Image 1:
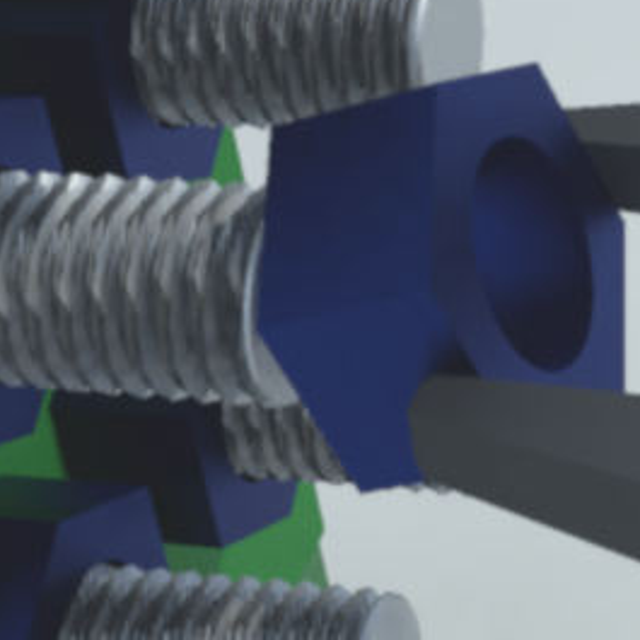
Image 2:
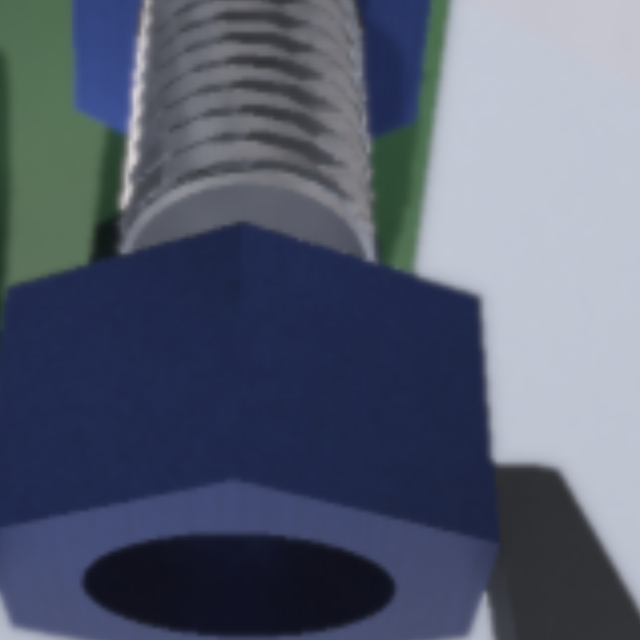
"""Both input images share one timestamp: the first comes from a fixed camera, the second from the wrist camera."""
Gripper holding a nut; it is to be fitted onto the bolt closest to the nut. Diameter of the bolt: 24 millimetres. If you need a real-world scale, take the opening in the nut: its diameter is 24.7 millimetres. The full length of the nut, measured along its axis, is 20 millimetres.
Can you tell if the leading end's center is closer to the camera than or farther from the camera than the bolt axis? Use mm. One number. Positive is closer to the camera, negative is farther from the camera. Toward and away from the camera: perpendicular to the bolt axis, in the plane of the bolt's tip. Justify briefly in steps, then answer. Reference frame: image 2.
Image 2: leading end at (245, 349), bolt at (247, 275)
Image 1: leading end at (368, 291), bolt at (300, 296)
Let g be the gap along the axis, d the offset away from image 2's camera, and s the offset to the right in image 2
s ≈ -0.2 mm
In image 2 it looks 6.2 mm out along the axis: 0.69 g + 0.72 d = 6.2
In image 1 it looks 7.0 mm out along the axis: 0.92 g - 0.25 d - 0.3 s = 7.0
Solving: g = 7.8 mm, d = 1.1 mm
So: -1.1
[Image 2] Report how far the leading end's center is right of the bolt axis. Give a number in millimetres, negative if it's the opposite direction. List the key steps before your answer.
Leading end at (245, 349), bolt at (247, 275)
Gap along the axis ≈ 7.8 mm
Pushed straight on, it lands at (245, 285)
Its miss has a component of 1.7 px left
Scale that way ≈ 11.11 px/mm
Offset = 1.7 / 11.11 = 0.2 mm
So: -0.2
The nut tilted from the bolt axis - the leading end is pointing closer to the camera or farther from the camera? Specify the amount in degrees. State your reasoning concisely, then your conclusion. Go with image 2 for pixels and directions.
If it were straight, the nut would be seen about 46° from end-on
It's seen about 64° from end-on
Its rear end leans 64 - 46 = 18° farther from the camera, so its leading end points closer to the camera
So: 18 degrees closer
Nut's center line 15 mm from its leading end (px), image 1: (489, 263)
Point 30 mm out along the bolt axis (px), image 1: (569, 313)
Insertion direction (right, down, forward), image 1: [-0.96, -0.02, 0.26]
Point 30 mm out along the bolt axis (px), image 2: (244, 558)
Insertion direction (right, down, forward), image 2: [0.00, -0.55, 0.83]
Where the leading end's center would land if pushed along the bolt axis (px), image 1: (299, 287)
